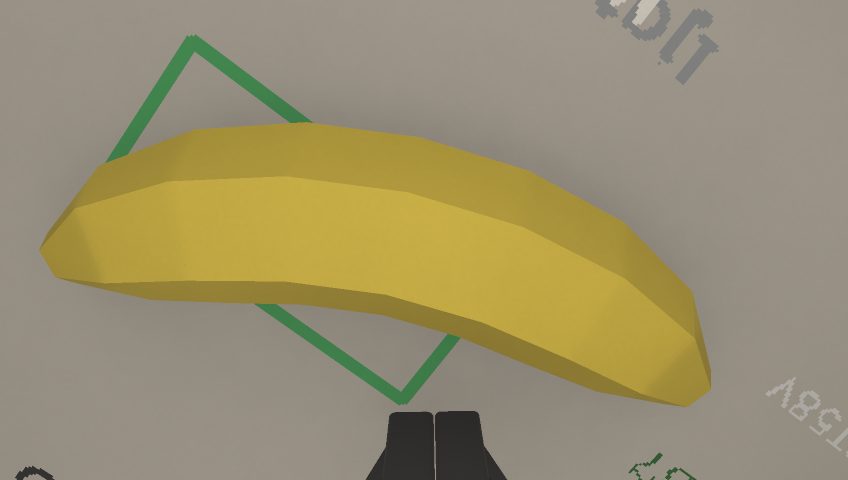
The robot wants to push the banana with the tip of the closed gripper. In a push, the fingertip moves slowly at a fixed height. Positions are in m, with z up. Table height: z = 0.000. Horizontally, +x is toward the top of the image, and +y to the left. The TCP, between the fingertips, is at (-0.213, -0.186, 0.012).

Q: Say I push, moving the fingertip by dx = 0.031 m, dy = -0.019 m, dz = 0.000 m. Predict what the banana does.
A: It slides, and turns counterclockwise by about 25° (seen from above).
